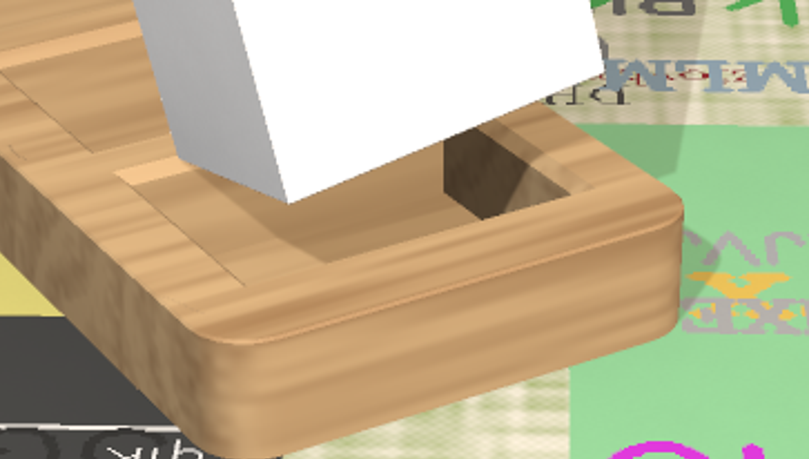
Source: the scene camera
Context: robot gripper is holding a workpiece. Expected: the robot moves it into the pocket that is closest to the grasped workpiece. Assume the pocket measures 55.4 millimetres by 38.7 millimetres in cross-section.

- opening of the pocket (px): [353, 180]
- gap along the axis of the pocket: 8 mm
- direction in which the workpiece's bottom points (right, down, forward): [0.23, 0.87, 0.43]
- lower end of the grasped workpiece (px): [388, 117]
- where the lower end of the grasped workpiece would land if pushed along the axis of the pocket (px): [389, 165]
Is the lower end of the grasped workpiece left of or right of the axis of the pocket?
right
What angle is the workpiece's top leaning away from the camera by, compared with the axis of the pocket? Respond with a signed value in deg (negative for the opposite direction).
7
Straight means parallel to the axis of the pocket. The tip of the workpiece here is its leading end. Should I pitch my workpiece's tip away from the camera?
Yes.
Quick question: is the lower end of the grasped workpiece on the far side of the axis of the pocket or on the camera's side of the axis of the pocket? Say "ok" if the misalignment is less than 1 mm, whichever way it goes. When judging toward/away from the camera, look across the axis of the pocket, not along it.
far side
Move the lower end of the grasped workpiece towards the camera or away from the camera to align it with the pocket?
towards
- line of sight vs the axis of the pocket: 64 degrees
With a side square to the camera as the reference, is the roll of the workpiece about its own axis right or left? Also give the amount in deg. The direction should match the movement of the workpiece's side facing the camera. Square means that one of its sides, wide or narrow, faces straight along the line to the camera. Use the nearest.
right, 25 degrees
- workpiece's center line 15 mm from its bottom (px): [364, 22]
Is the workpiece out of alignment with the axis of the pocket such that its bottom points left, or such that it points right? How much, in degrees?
right, 13 degrees
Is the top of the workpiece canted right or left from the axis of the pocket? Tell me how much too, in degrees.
left, 13 degrees
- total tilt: 15 degrees
